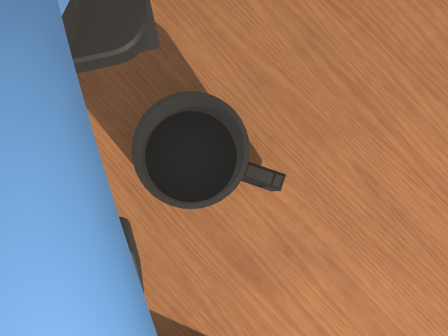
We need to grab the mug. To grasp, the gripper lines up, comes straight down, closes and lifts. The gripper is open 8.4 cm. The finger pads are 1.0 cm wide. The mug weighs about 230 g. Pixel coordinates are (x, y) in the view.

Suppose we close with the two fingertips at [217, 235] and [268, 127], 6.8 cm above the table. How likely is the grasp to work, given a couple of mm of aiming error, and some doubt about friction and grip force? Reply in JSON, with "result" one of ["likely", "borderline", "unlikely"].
{"result": "likely"}
